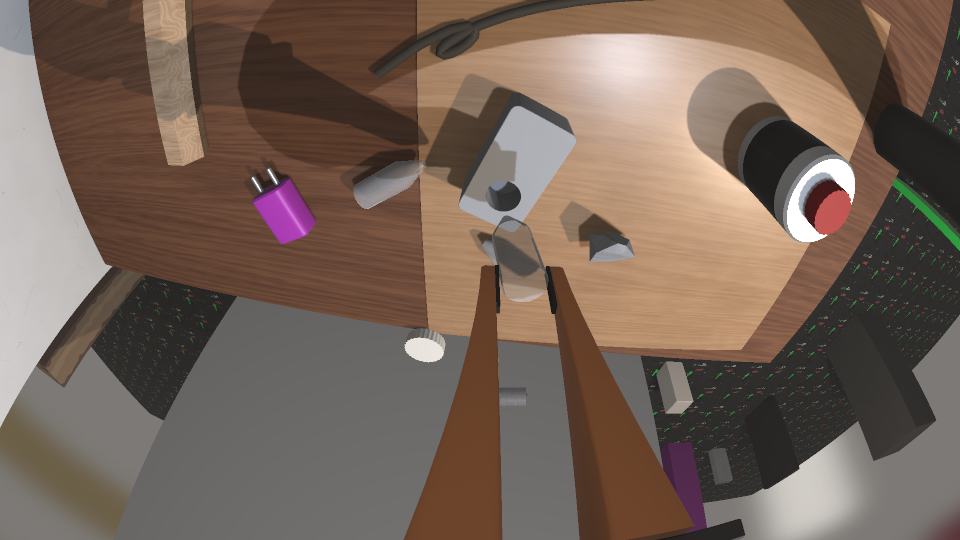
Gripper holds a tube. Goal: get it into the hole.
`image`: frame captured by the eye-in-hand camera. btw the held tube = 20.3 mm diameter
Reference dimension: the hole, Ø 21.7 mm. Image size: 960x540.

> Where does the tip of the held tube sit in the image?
[506, 219]
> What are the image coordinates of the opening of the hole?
[503, 196]
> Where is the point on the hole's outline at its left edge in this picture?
[485, 195]
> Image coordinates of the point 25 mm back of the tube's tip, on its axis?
[514, 245]
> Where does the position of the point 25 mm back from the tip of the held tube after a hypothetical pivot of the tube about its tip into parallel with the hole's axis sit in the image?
[505, 246]
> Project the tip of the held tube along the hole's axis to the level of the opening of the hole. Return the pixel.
[507, 192]
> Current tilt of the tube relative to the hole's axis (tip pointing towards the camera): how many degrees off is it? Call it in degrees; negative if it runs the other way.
-2
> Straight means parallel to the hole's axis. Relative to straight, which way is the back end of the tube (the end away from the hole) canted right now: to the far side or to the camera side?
Camera side
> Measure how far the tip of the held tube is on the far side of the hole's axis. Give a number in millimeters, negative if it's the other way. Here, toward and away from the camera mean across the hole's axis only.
-2.9
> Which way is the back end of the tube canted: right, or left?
It's canted right.
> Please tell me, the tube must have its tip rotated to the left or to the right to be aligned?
To the right.
